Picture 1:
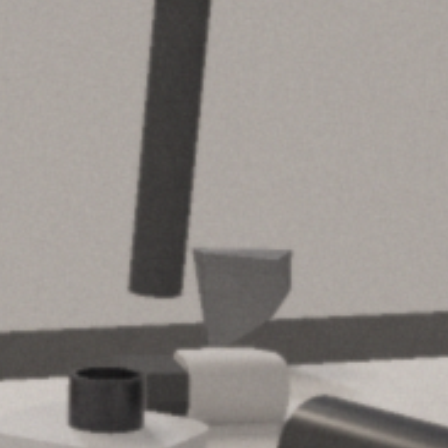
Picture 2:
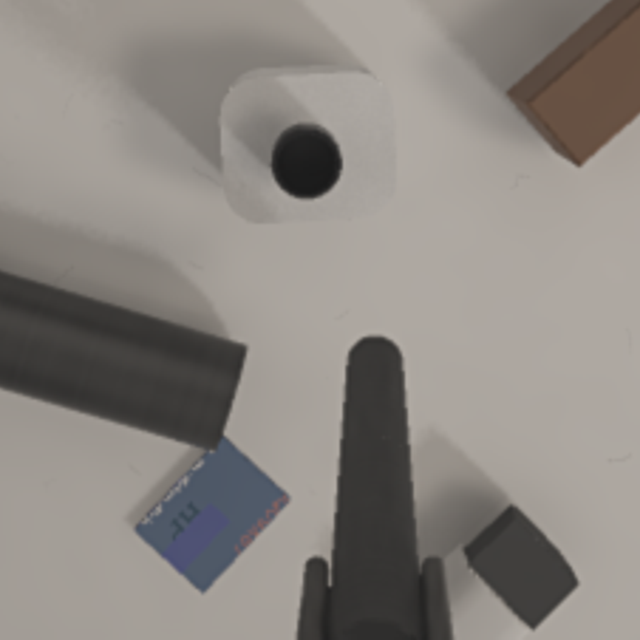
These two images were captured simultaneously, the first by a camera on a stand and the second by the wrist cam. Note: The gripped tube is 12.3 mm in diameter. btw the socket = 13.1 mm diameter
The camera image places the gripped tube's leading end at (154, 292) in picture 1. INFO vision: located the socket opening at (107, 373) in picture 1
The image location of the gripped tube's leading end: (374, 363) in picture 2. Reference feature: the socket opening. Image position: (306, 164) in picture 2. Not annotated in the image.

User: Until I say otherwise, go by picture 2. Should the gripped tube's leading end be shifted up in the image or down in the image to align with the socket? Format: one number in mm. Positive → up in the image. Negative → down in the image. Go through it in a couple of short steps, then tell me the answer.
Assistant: Tip at (374, 363), socket at (306, 164)
Gap along the axis ≈ 9.6 mm
Pushed straight in, it lands at (371, 349)
Its miss has a component of 186.2 px down in the image
Scale that way ≈ 4.5 px/mm
Offset = 186.2 / 4.5 = 41.4 mm
Answer: 41.4

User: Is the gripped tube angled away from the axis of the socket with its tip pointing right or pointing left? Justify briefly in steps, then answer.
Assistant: Tip at (374, 363)
50 mm back along its center line: (374, 460)
If it were straight, that would be at (396, 460)
The difference has a component of 21.6 px left
At about 5.86 px/mm, that's 21.6 / 5.86 = 3.7 mm
Its back end leans asin(3.7 / 50) = 4° that way, so its tip points right
Answer: right
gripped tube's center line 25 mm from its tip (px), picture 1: (165, 181)
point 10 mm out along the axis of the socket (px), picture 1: (108, 325)
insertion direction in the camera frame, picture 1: [-0.01, 0.97, 0.23]
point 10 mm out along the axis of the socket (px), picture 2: (307, 171)
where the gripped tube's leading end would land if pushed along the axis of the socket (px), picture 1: (153, 334)

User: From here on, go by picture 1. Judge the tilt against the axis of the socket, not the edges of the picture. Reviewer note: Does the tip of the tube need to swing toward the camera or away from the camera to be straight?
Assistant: The tip needs to swing 2° toward the camera.

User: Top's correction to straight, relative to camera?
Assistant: 2° away from the camera.
